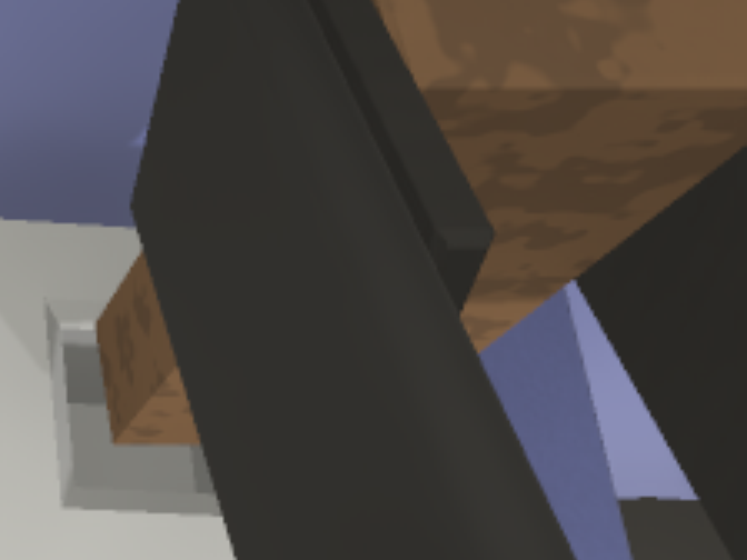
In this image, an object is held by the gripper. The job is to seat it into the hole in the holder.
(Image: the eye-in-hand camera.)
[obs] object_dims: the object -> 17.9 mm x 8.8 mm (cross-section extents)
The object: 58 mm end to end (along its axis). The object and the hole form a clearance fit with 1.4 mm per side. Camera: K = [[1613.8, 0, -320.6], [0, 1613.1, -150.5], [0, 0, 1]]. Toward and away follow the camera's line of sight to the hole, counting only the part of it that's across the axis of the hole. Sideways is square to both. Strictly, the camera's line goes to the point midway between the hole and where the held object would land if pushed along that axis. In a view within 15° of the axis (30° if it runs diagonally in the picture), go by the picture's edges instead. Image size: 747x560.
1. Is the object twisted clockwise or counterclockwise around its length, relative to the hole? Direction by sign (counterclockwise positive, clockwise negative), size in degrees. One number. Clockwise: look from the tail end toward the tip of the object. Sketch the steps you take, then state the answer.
Across its tip, its midline runs from (213, 331) to (234, 440)
Matched to the hole, that would run from (215, 331) to (233, 440)
So it's rolled about 1° counterclockwise
=> 1
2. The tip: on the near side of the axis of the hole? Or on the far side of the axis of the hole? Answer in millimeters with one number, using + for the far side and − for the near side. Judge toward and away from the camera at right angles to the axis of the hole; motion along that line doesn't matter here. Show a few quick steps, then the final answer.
Tip at (223, 384), hole at (209, 408)
Gap along the axis ≈ 2.9 mm
Pushed straight in, it lands at (207, 392)
Its miss has a component of 6.5 px to the far side
Scale that way ≈ 12.02 px/mm
Offset = 6.5 / 12.02 = 0.5 mm
=> 0.5
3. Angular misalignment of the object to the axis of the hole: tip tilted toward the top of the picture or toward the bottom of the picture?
down
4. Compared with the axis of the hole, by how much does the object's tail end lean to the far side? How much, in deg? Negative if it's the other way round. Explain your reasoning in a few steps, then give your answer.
Tip at (223, 384)
50 mm back along its center line: (510, 73)
If it were straight, that would be at (662, 161)
The difference has a component of 64.1 px to the near side
At about 17.13 px/mm, that's 64.1 / 17.13 = 3.7 mm
Its tail end leans asin(3.7 / 50) = 4° that way, so its tip points to the far side
=> -4
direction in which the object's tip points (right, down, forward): [0.00, 0.57, 0.82]
